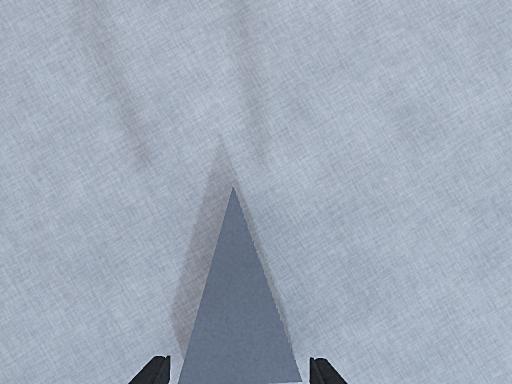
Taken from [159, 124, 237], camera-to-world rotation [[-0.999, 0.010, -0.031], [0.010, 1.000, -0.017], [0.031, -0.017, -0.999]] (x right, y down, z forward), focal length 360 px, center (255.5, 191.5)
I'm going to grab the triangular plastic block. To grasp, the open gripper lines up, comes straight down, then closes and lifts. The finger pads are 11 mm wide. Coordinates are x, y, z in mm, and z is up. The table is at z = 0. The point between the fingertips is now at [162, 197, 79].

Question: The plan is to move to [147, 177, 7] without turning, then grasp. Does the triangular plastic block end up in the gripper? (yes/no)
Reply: no

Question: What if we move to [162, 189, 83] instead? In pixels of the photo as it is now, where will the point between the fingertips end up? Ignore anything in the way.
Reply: [240, 351]

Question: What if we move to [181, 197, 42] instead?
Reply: [204, 335]

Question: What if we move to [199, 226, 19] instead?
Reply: [178, 371]

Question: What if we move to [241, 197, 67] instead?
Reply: [67, 359]

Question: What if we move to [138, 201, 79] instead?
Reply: [295, 374]
